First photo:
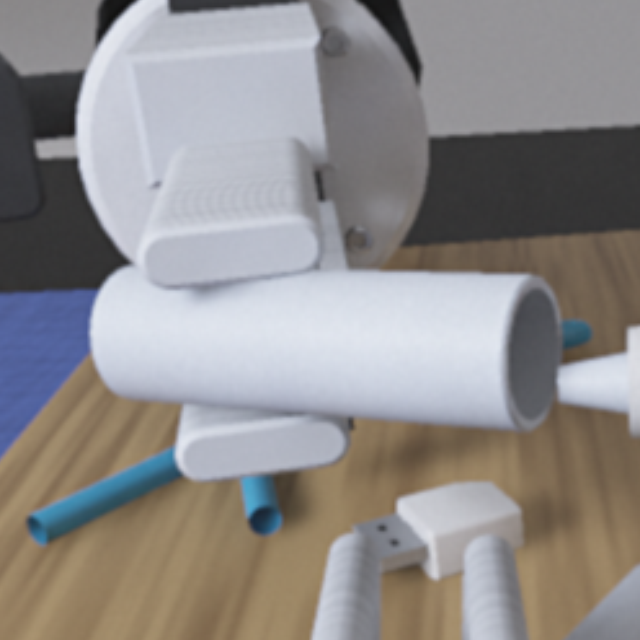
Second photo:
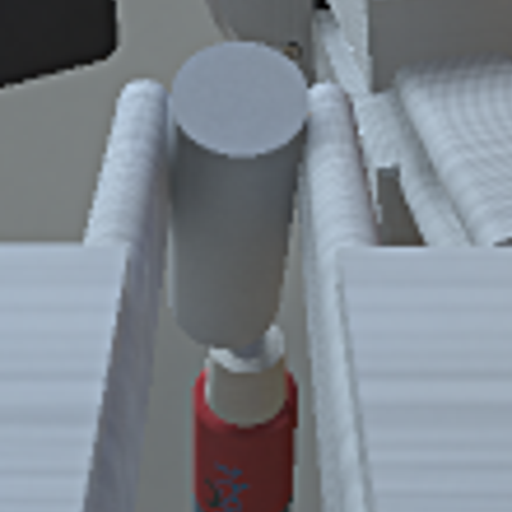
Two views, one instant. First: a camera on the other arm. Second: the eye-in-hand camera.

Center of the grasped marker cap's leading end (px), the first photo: (534, 354)
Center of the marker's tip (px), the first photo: (559, 384)
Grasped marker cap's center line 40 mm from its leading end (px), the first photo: (176, 335)
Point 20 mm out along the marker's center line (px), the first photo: (344, 390)
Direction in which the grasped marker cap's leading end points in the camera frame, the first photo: [0.91, 0.08, -0.40]
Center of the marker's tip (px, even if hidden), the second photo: (248, 309)
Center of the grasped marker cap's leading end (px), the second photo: (225, 298)
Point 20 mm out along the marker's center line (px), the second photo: (251, 192)
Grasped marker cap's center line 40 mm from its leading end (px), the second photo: (238, 123)
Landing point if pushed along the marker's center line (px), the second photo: (225, 310)
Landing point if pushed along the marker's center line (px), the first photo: (558, 353)
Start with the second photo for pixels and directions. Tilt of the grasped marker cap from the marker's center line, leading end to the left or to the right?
Left
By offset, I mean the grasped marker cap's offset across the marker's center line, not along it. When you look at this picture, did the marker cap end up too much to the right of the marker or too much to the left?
left
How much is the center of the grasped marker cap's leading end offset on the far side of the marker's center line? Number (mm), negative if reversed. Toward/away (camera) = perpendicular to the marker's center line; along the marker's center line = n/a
-0.1
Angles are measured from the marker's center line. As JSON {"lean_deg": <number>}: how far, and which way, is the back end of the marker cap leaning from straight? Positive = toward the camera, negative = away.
{"lean_deg": 17}
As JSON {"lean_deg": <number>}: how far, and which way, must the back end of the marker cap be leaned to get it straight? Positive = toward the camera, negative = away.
{"lean_deg": -17}
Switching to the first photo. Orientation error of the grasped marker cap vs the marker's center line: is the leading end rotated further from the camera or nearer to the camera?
Nearer
